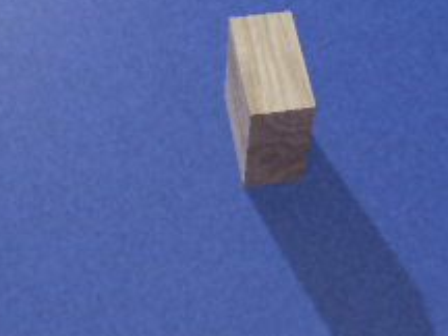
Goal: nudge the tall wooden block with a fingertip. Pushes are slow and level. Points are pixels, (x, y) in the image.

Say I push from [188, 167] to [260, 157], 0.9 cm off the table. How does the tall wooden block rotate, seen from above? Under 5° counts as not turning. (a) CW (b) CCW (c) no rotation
b
